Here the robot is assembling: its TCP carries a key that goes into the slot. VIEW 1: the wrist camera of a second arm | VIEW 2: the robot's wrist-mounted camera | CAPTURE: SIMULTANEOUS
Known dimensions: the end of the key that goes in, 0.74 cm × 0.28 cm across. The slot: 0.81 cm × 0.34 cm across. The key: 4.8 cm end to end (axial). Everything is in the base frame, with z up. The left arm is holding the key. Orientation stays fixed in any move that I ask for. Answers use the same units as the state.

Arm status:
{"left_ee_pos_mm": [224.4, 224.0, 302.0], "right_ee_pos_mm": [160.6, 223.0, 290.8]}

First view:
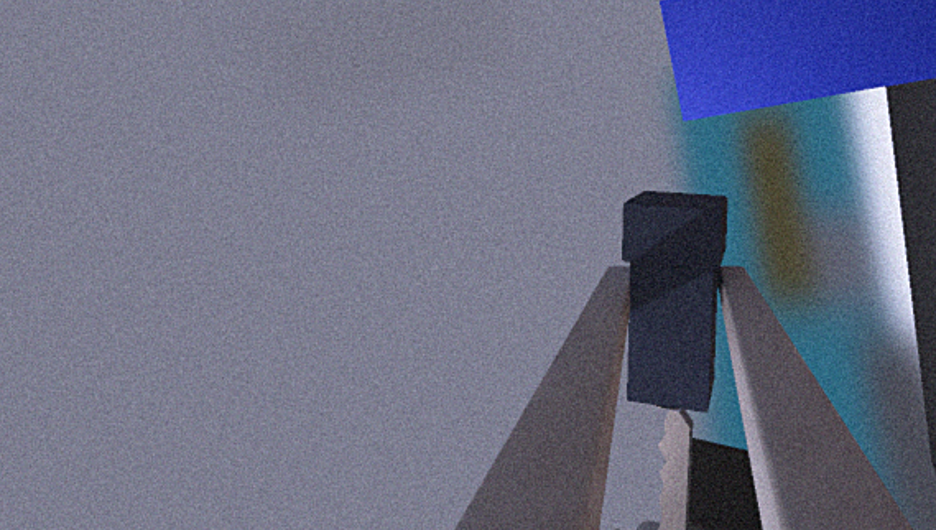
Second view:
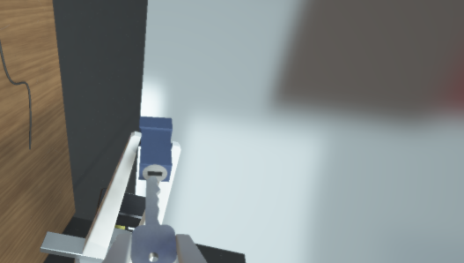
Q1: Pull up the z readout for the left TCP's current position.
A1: 302.0 mm
